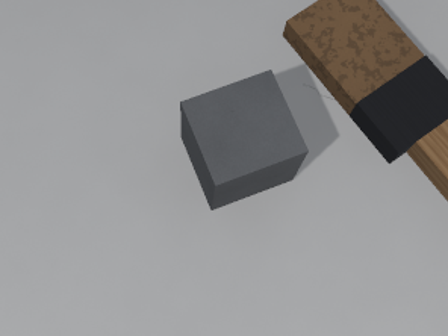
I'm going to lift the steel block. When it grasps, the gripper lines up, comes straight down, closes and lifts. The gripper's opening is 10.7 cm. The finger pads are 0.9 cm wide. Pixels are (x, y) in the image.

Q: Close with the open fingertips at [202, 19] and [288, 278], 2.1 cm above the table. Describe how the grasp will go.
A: It's held firmly, and lifts cleanly.
